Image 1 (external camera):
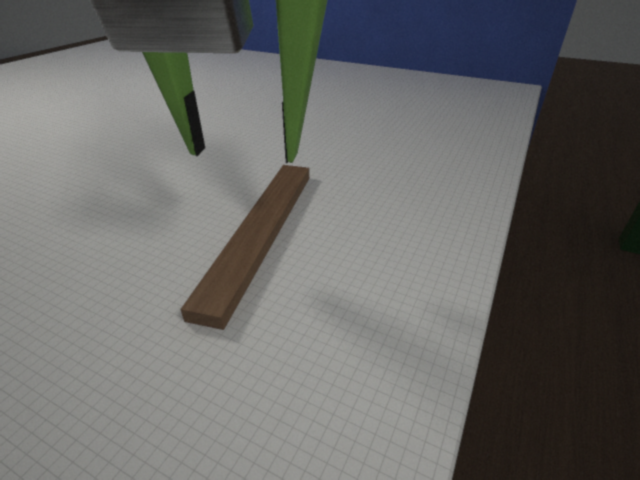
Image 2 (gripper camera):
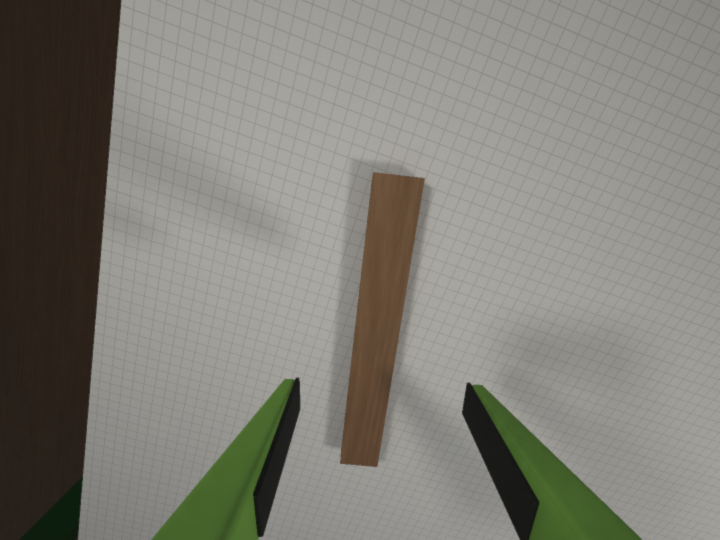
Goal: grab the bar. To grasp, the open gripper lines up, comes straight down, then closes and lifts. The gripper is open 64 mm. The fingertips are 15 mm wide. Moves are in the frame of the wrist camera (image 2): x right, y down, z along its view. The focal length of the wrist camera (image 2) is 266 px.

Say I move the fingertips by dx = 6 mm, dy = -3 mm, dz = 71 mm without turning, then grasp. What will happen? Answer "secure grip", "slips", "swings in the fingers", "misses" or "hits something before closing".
misses
